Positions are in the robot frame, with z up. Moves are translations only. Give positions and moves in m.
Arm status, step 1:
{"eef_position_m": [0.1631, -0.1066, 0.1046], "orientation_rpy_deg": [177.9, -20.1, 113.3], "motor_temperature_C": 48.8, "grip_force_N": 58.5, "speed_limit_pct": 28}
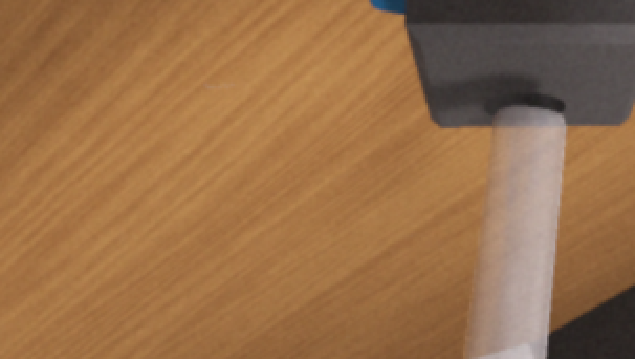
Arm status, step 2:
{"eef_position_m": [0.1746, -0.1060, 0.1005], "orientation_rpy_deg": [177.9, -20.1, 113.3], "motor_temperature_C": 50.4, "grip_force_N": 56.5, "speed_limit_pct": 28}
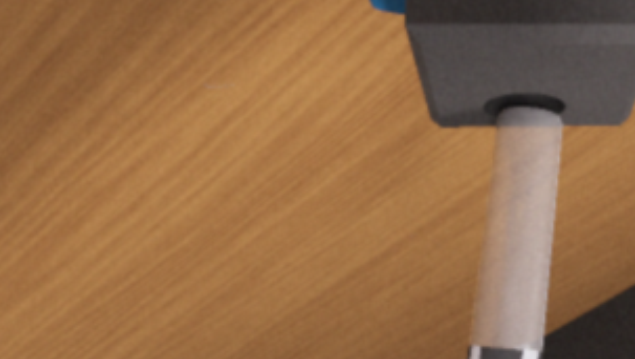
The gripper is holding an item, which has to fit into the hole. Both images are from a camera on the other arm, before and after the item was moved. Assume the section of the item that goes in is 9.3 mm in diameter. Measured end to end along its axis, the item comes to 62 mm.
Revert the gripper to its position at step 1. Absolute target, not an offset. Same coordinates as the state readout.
[0.1631, -0.1066, 0.1046]
